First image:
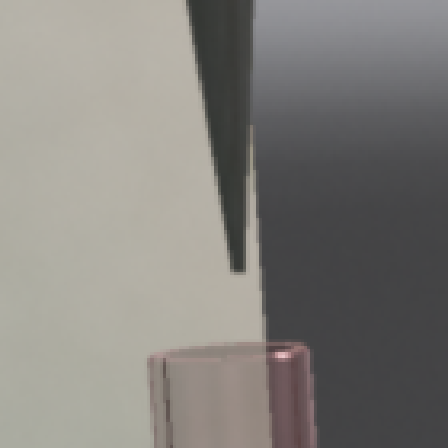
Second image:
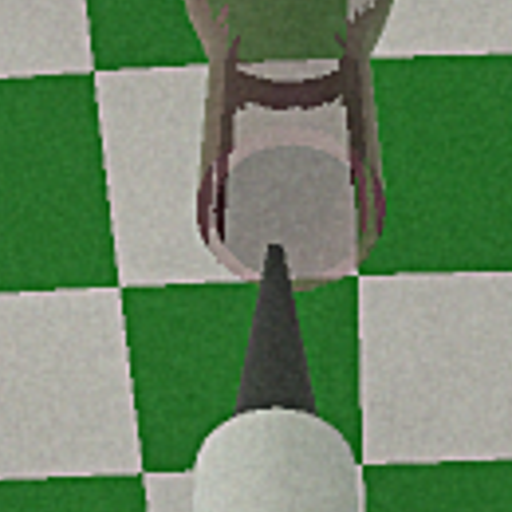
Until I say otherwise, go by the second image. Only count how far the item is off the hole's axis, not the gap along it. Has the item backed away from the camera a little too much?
No

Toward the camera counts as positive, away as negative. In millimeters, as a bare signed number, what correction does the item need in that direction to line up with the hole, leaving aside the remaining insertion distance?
-0.9

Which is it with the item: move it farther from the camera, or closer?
Move it farther from the camera, 0.9 mm.

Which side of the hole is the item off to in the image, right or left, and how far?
Left, 1.4 mm
